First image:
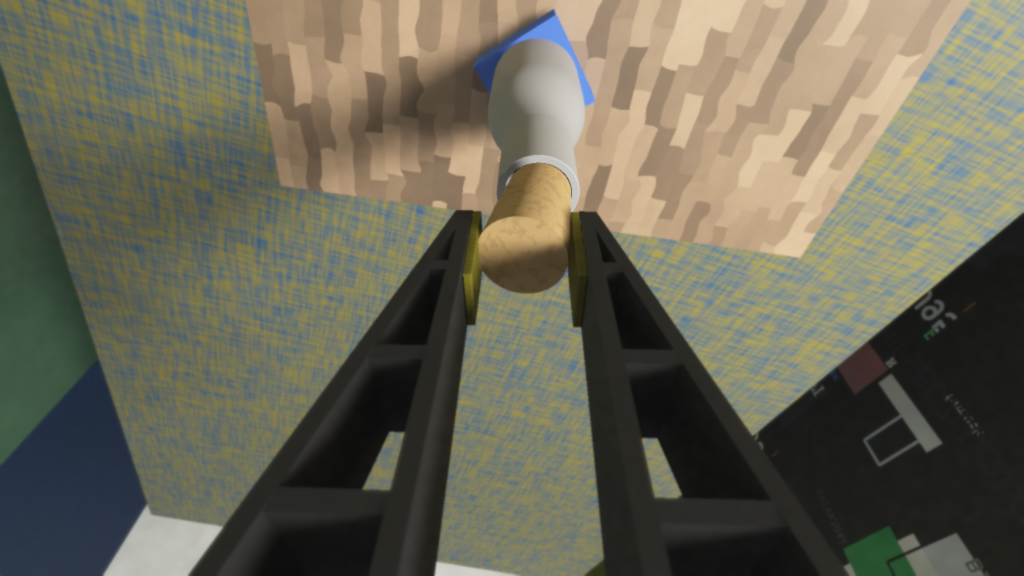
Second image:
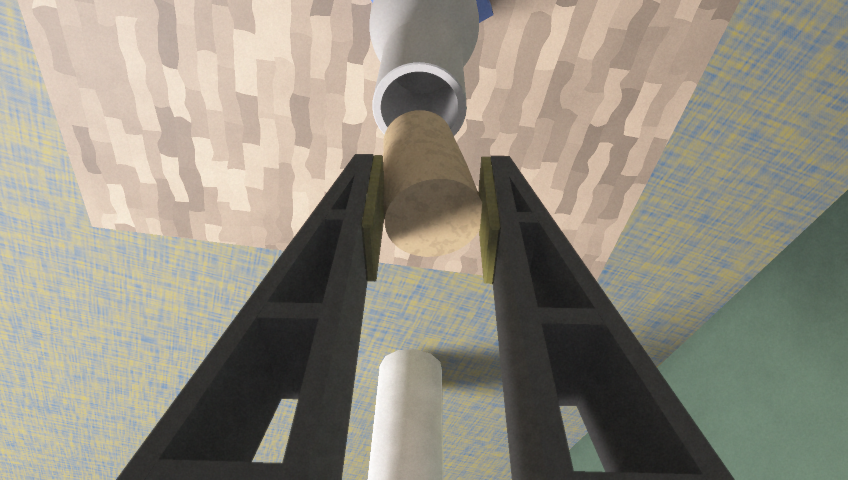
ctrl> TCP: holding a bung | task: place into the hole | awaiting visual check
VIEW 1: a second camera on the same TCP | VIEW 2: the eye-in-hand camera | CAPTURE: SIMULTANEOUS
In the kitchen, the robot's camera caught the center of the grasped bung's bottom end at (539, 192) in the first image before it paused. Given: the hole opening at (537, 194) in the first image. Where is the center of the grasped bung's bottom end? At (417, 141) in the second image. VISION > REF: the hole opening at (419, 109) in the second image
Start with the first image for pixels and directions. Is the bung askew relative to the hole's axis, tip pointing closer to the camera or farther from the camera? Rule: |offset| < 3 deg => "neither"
neither
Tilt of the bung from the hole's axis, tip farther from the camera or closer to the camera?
farther
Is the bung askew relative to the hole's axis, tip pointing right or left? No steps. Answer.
right
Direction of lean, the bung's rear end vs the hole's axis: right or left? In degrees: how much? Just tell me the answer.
left, 8.0 deg
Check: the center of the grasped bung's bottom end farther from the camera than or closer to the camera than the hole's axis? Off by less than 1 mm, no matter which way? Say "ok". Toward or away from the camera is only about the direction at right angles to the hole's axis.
closer
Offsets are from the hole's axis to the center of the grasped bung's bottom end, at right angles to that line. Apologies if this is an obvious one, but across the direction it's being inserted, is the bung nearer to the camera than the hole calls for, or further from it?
nearer
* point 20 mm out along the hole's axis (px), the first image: (538, 225)
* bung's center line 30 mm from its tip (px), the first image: (525, 242)
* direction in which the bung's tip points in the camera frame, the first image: [0.17, -0.61, 0.77]
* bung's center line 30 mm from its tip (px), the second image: (430, 202)
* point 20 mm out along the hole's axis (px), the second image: (417, 142)
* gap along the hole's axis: 10 mm
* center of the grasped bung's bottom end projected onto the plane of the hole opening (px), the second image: (418, 126)
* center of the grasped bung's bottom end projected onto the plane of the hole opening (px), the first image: (539, 179)
